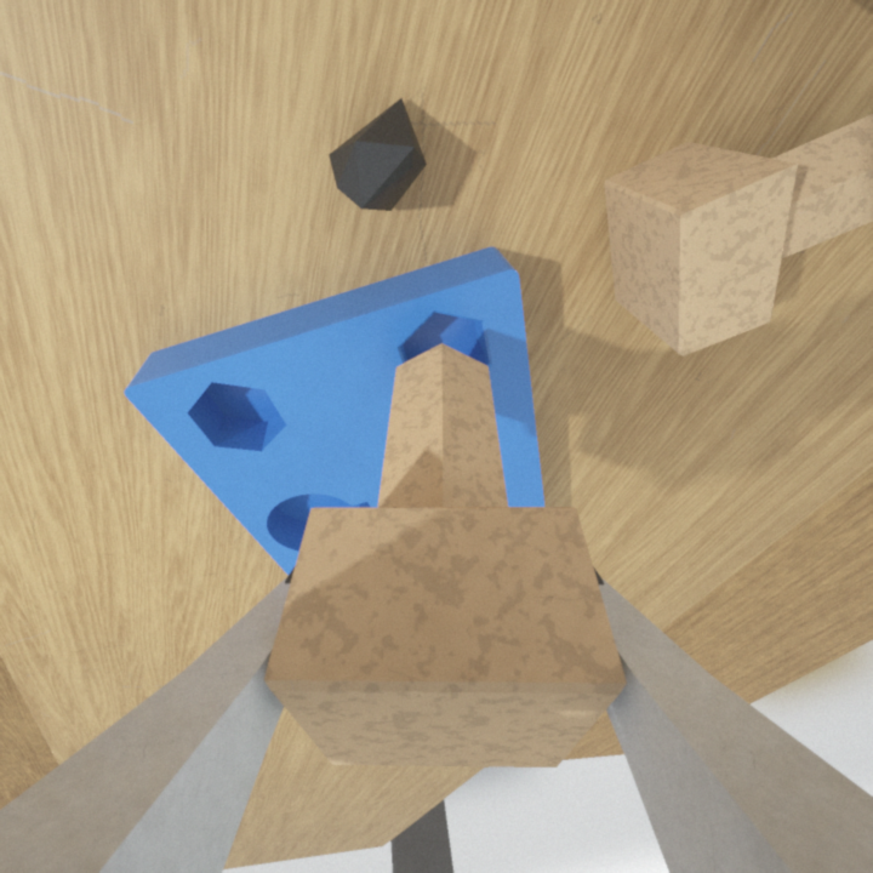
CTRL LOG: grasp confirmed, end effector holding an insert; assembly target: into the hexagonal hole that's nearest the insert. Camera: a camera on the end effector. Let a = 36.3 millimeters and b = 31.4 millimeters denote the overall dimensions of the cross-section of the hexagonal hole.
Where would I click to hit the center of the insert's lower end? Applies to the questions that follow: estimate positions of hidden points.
(442, 386)
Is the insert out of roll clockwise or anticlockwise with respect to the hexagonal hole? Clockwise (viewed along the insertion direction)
Clockwise
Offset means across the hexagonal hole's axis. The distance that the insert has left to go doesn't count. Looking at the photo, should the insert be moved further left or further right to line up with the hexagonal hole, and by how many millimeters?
Further right, 4.9 mm
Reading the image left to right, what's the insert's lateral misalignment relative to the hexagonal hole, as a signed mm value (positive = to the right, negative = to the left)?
-4.9 mm
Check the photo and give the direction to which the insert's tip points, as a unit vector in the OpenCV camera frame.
[0.01, -0.69, 0.73]
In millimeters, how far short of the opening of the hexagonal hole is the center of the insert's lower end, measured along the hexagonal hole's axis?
18.3 mm
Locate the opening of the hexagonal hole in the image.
(446, 356)
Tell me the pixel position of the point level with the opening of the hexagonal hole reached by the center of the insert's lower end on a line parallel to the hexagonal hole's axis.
(434, 360)
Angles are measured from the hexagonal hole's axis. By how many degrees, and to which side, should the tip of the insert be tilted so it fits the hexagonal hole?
10° to the left
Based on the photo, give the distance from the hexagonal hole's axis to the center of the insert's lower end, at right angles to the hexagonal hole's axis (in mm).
4.9 mm
